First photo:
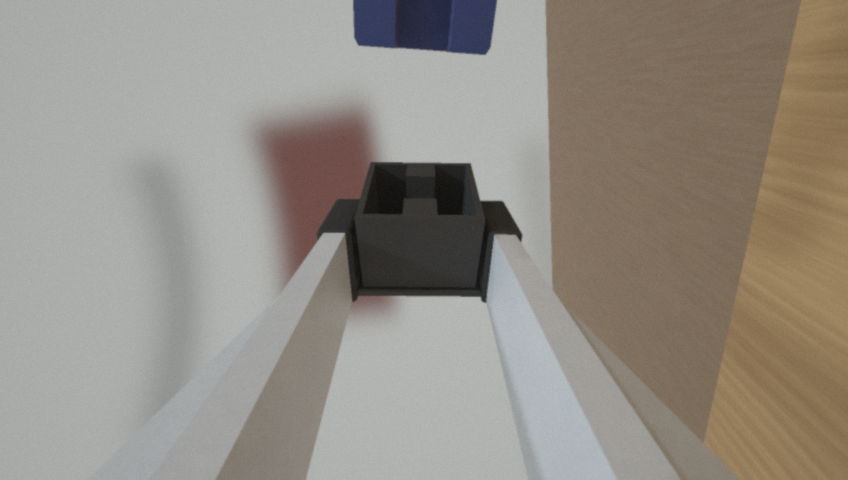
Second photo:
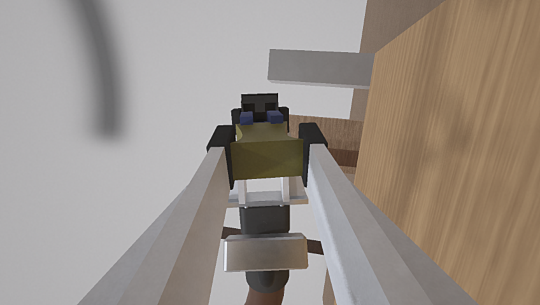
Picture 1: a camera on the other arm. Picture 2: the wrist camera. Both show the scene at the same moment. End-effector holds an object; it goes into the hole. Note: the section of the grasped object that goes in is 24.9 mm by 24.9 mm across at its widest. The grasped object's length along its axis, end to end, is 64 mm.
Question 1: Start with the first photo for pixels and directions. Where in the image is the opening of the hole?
[420, 186]

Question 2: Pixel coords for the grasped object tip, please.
[422, 49]

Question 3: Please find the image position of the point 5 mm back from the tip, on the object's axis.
[423, 22]

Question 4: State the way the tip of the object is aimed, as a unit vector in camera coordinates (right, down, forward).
[-0.06, 0.87, 0.50]

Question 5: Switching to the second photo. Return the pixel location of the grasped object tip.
[260, 128]

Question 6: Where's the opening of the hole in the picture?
[260, 119]

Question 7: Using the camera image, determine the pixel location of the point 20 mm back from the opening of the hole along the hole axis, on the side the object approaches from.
[260, 127]

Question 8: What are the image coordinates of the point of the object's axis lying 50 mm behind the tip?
[265, 150]

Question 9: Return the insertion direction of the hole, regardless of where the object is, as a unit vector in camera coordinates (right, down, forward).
[-0.04, -0.43, 0.90]

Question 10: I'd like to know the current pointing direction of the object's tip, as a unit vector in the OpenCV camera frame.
[-0.09, -0.31, 0.95]

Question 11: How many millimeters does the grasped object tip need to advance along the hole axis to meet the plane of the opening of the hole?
31.8 mm

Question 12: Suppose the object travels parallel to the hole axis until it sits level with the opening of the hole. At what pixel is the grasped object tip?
[260, 116]

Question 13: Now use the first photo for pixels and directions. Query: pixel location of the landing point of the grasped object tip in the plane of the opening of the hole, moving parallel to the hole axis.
[420, 182]

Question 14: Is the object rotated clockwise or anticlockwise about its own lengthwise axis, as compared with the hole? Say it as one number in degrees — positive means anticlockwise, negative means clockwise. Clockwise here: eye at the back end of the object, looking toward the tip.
0.0

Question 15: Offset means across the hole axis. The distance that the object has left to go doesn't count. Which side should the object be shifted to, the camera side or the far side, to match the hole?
The camera side, 2.7 mm.

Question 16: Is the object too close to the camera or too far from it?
Too far

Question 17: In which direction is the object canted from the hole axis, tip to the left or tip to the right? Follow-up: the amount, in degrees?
Left, 2.9°

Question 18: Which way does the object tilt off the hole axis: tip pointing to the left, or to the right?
Left

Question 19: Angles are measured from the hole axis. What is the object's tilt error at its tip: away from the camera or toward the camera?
The tip is off by 7.6° toward the camera.

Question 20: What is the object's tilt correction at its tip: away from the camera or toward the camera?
The tip needs 7.6° away from the camera.

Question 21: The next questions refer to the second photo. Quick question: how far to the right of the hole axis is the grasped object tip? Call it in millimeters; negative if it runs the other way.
0.0
